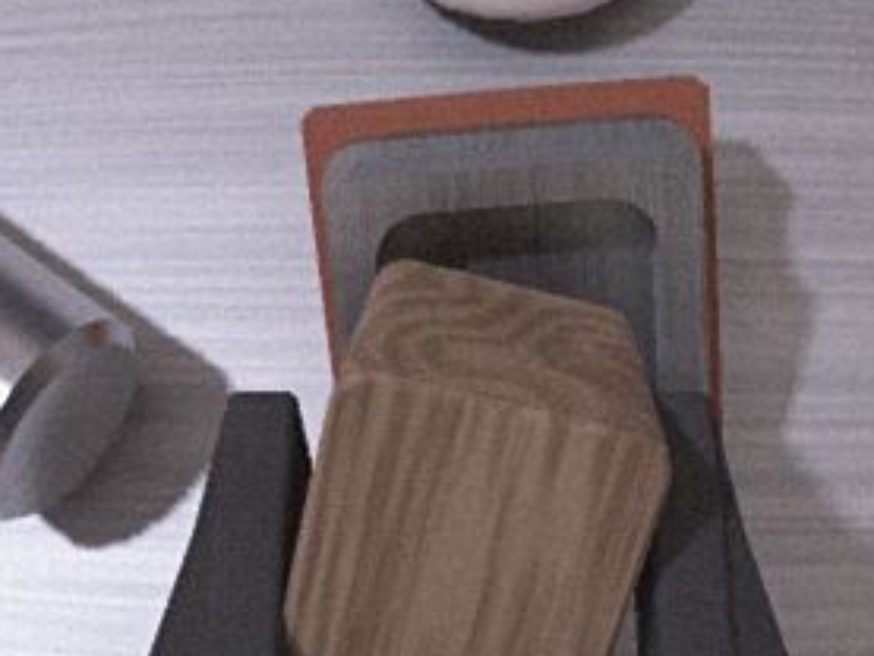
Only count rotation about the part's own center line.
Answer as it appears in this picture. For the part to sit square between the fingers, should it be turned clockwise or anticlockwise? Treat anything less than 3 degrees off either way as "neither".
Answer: anticlockwise

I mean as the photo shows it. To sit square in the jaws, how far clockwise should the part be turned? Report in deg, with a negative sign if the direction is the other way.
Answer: -14
